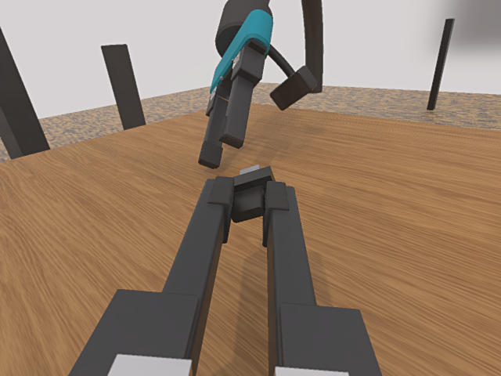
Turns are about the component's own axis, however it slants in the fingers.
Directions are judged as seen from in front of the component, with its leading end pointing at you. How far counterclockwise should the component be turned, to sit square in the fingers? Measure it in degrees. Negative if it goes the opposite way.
24

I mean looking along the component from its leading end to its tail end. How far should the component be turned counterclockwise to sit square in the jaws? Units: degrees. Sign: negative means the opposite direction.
24

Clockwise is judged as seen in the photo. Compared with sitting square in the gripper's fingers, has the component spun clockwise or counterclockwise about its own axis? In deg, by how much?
Counterclockwise, 24°
